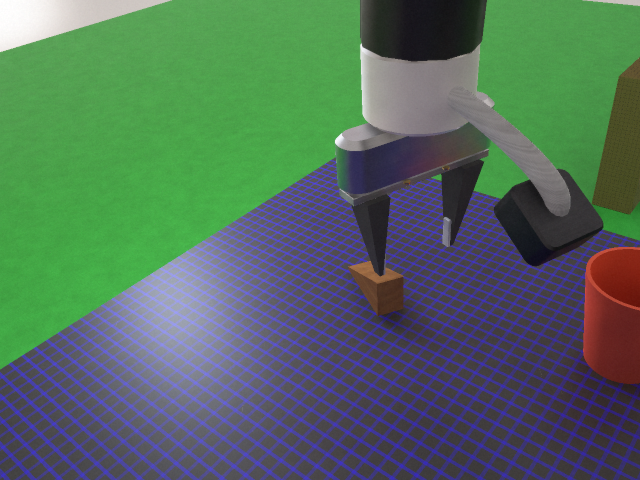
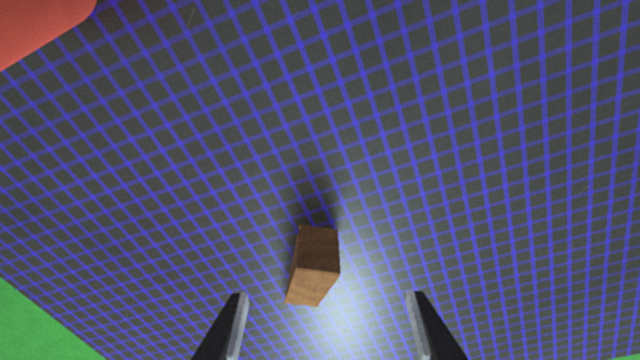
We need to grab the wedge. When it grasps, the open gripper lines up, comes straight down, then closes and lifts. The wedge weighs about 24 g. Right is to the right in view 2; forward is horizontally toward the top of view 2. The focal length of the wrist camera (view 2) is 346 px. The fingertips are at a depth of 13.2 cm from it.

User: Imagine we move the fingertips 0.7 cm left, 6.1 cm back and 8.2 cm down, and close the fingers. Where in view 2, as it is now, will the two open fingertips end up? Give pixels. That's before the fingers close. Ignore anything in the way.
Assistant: (270, 257) and (359, 255)

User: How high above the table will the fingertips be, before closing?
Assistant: 0.5 cm

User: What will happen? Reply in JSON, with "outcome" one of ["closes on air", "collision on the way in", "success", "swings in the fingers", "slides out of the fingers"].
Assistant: {"outcome": "success"}
